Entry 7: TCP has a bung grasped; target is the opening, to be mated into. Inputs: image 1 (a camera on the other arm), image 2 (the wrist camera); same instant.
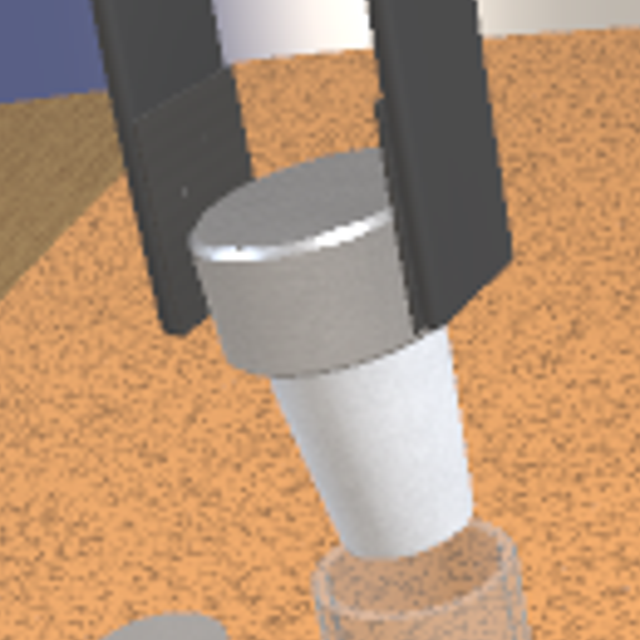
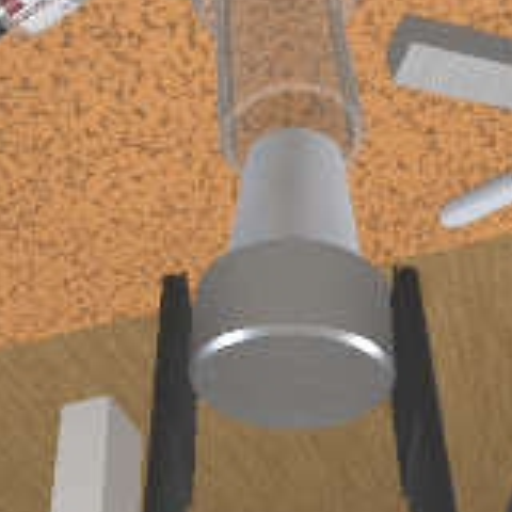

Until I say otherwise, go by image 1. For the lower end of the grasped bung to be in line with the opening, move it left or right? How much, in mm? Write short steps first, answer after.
Tip at (407, 521), opening at (413, 566)
Gap along the axis ≈ 6.3 mm
Pushed straight in, it lands at (414, 564)
Its miss has a component of 1.3 px right
Scale that way ≈ 7.71 px/mm
Offset = 1.3 / 7.71 = 0.2 mm
=> 0.2 mm left
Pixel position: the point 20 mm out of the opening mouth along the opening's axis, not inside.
(390, 426)
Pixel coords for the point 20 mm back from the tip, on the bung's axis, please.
(366, 383)
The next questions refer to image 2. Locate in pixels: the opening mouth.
(292, 140)
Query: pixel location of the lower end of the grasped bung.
(294, 162)
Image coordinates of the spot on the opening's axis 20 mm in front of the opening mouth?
(301, 219)
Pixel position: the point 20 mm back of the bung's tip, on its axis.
(293, 250)
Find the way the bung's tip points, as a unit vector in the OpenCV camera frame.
[0.01, -0.80, 0.60]
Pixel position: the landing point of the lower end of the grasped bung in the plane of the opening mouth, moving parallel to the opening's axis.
(292, 138)
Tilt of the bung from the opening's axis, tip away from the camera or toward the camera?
Toward
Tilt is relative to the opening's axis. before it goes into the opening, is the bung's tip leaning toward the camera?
yes
